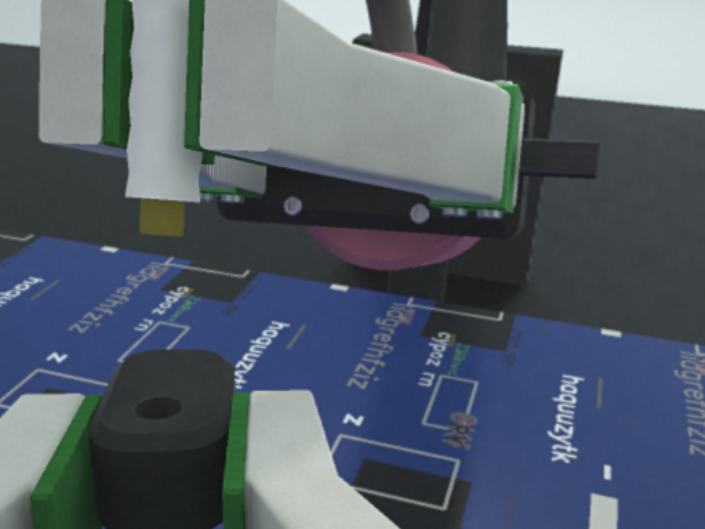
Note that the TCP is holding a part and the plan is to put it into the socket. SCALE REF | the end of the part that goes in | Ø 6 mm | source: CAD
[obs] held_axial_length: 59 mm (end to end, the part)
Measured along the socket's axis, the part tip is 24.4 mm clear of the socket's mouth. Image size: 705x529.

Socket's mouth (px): (157, 407)
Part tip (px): (161, 234)
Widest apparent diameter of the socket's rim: 47 px
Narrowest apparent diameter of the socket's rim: 22 px
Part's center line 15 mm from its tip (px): (166, 125)
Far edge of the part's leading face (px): (160, 233)
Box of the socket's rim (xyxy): [134, 396, 181, 418]
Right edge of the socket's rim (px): (181, 405)
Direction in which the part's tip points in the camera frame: [-0.08, 0.99, 0.14]
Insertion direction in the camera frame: [-0.03, 0.92, 0.38]
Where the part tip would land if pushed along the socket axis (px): (171, 388)
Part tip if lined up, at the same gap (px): (146, 246)

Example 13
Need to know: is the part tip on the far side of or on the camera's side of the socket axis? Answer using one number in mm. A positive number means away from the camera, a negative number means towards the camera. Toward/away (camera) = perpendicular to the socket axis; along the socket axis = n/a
5.6

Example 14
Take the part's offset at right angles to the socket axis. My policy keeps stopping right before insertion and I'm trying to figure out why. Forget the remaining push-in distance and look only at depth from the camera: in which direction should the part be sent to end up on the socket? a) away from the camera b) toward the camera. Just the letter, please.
b

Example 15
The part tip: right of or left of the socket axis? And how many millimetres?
2.1 mm right

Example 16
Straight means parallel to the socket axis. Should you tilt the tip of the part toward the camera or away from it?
away

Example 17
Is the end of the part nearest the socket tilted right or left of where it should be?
left

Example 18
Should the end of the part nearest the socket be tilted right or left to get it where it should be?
right
